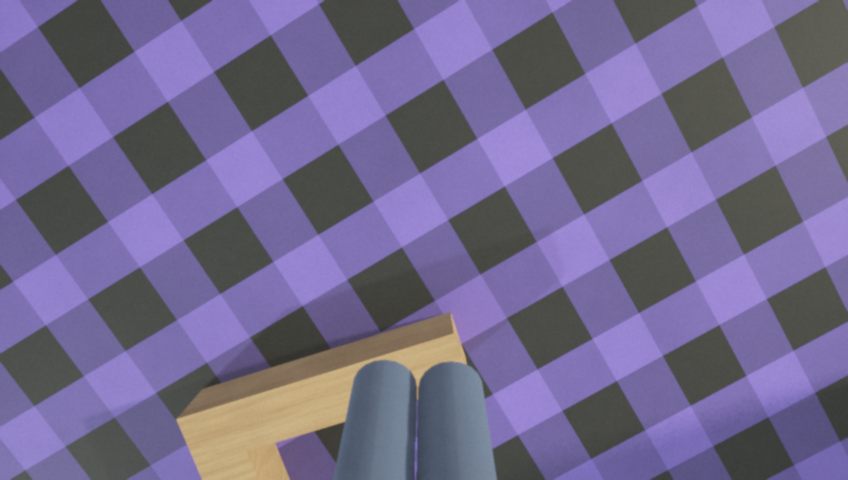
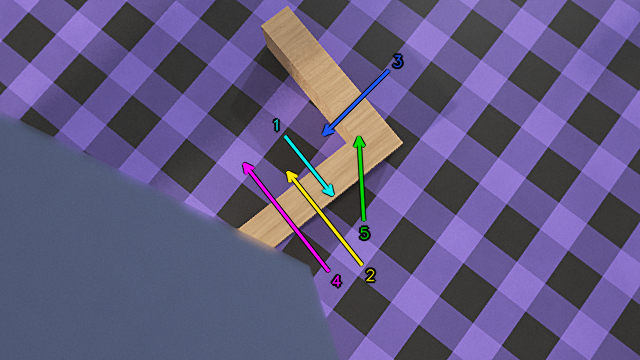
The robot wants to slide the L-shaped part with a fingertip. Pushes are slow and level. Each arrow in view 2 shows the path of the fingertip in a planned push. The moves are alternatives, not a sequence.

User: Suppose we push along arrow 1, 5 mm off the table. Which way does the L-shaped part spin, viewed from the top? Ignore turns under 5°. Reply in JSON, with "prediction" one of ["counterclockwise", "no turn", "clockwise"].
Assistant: {"prediction": "counterclockwise"}

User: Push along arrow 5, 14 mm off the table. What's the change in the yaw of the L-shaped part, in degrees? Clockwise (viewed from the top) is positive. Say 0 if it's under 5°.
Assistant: -10
